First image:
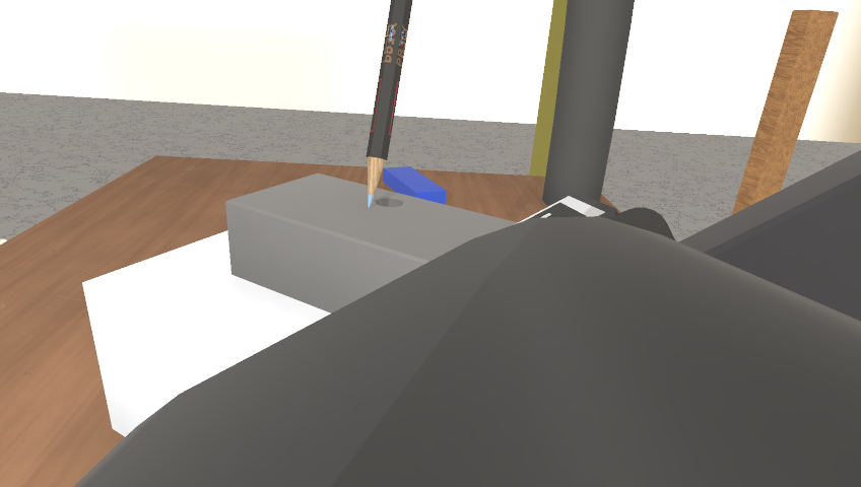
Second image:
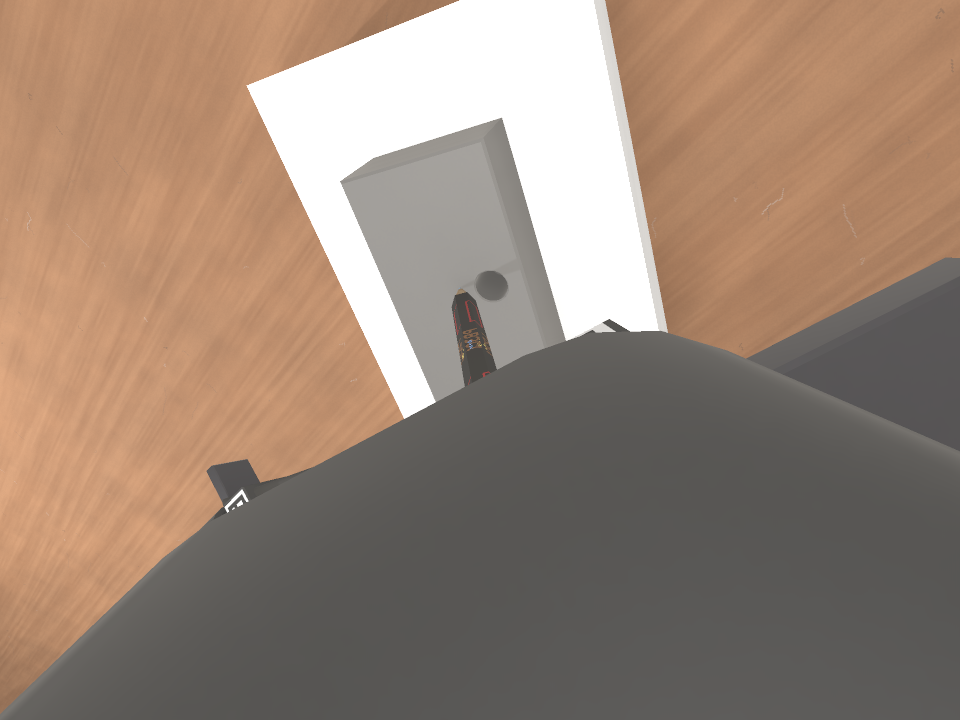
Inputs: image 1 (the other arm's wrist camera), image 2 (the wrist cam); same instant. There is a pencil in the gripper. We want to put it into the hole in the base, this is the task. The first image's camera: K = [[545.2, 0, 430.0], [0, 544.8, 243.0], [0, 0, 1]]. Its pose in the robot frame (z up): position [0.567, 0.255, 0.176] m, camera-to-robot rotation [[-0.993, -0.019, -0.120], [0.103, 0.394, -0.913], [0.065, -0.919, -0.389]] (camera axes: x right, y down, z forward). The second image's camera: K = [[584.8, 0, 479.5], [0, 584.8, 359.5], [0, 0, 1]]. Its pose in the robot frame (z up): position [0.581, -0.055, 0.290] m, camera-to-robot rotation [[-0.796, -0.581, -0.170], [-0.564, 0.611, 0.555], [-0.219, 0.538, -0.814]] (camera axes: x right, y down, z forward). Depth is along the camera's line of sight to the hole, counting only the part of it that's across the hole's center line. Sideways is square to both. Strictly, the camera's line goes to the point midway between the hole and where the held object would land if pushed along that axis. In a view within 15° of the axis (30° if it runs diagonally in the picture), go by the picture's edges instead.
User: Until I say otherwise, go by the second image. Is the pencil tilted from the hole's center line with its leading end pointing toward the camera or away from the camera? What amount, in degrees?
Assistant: Away, 18 deg
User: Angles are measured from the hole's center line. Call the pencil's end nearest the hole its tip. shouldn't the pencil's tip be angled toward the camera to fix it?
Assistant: yes
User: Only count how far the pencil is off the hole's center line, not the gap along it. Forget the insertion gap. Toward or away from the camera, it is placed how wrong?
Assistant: Too far away from the camera
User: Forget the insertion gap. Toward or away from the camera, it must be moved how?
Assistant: Toward the camera
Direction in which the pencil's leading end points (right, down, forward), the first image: [-0.16, 0.99, 0.04]
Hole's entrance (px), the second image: [491, 286]
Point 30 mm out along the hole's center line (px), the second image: [472, 327]
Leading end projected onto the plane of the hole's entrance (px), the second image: [460, 288]
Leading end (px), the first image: [368, 207]
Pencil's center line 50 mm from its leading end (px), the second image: [470, 334]
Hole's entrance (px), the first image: [389, 201]
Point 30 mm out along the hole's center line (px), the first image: [392, 128]
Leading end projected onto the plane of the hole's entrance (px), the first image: [368, 207]
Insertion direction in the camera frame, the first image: [-0.06, 0.92, 0.39]
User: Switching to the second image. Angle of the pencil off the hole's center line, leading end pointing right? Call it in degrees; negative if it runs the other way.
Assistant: -11
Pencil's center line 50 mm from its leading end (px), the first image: [389, 79]
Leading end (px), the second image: [460, 288]
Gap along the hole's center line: 0.3 mm
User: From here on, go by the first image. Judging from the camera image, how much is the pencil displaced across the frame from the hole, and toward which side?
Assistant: 8.1 mm toward the left
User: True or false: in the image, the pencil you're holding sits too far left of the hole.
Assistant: True
